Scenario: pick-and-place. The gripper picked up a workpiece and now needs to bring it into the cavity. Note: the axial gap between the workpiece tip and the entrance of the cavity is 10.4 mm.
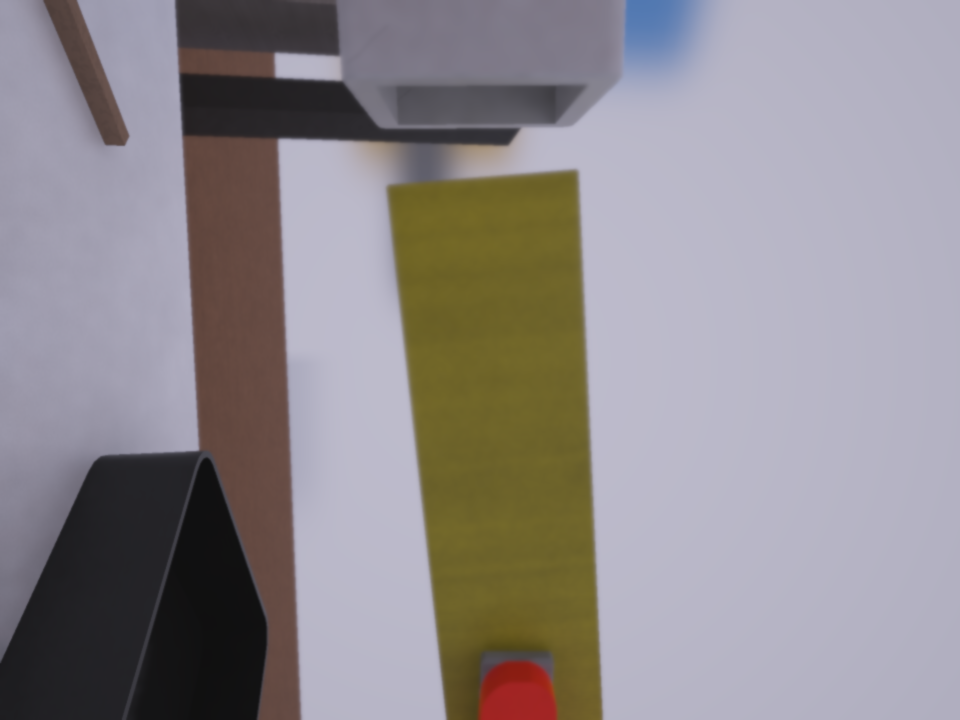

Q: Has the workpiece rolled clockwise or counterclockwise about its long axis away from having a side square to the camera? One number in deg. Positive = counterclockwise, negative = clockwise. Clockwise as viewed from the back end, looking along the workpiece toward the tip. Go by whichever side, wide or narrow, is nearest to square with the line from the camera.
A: -2

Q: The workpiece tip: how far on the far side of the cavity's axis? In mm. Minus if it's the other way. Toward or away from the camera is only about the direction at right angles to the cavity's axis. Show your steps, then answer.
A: Tip at (479, 184), cavity at (479, 107)
Gap along the axis ≈ 10.4 mm
Pushed straight in, it lands at (478, 98)
Its miss has a component of 9.6 px towards the camera
Scale that way ≈ 1.7 px/mm
Offset = 9.6 / 1.7 = 5.6 mm
Answer: -5.6

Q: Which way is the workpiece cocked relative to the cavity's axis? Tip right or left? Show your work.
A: Tip at (479, 184)
50 mm back along its center line: (507, 538)
If it were straight, that would be at (483, 539)
The difference has a component of 23.9 px right
At about 6.81 px/mm, that's 23.9 / 6.81 = 3.5 mm
Its back end leans asin(3.5 / 50) = 4° that way, so its tip points left
Answer: Left
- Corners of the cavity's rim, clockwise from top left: (375, 85), (588, 84), (555, 123), (398, 125)
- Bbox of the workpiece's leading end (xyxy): [385, 168, 578, 196]
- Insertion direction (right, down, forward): [-0.01, -0.98, -0.21]
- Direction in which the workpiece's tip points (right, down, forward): [-0.08, -0.97, -0.21]
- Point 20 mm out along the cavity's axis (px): (481, 258)
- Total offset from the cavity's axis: 5.7 mm
